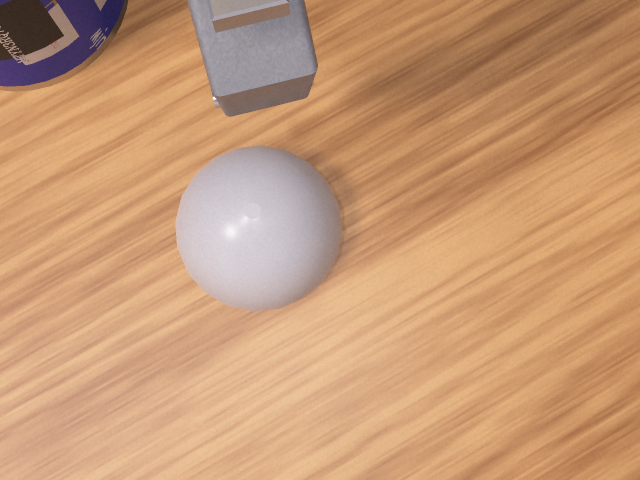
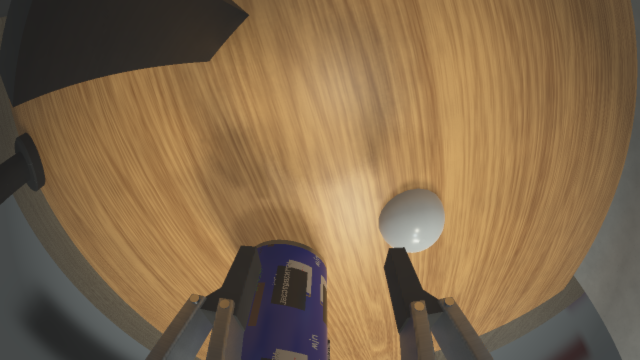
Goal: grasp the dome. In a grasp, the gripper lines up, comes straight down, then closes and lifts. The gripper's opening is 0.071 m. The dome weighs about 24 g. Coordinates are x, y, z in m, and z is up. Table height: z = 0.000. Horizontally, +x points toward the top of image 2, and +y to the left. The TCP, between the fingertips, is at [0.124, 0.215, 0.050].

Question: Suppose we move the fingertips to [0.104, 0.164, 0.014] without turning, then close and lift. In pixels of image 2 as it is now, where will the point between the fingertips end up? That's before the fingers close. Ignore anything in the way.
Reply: [390, 239]

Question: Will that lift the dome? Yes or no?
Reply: No

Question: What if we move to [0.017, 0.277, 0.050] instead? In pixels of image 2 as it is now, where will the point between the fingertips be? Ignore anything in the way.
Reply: [253, 330]

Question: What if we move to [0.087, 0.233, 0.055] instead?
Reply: [293, 300]
